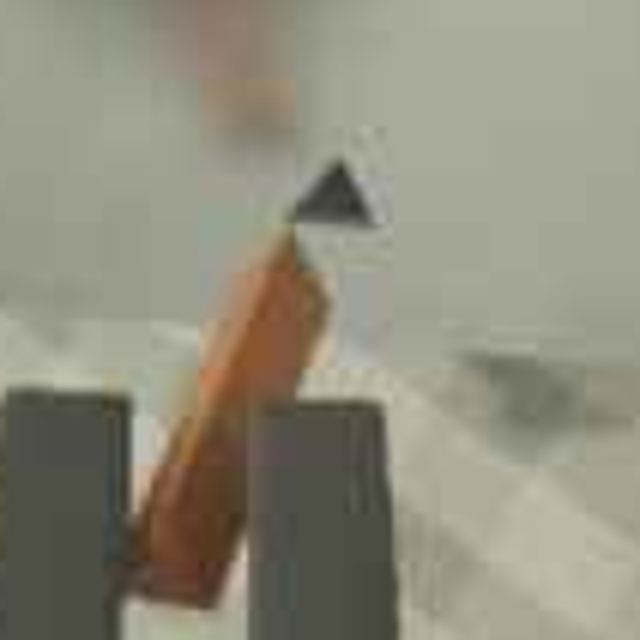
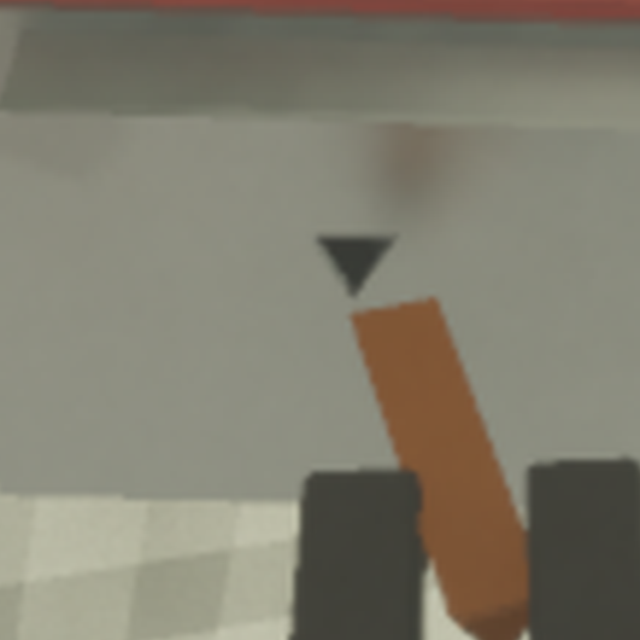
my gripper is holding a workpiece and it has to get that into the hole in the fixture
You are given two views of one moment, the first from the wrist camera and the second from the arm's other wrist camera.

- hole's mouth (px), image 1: [333, 202]
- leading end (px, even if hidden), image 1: [287, 268]
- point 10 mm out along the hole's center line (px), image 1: [338, 278]
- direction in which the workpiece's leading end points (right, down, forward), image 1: [0.25, -0.49, 0.83]
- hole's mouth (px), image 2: [352, 257]
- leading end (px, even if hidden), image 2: [393, 322]
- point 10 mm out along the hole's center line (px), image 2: [346, 326]
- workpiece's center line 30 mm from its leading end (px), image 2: [479, 567]
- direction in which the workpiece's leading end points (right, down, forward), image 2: [-0.23, -0.67, 0.70]
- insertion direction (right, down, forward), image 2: [0.01, -0.67, 0.74]
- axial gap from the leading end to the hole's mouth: 9.3 mm
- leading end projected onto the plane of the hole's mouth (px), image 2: [398, 258]
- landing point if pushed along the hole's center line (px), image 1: [284, 198]

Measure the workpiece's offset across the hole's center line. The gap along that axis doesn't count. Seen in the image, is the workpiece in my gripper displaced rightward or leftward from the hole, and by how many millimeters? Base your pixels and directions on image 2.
Rightward, 3.8 mm

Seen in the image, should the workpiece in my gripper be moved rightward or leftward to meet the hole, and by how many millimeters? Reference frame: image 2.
Leftward, 3.8 mm

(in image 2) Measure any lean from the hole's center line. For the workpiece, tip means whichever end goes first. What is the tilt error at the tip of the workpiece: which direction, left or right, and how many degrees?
Left, 14°

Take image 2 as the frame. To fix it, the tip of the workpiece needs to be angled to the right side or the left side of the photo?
It needs to be angled to the right side.

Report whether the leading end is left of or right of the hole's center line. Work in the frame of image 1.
left

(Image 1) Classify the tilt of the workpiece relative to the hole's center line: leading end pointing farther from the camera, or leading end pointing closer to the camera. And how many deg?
farther, 4°

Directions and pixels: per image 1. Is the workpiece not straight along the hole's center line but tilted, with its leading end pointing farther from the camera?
yes
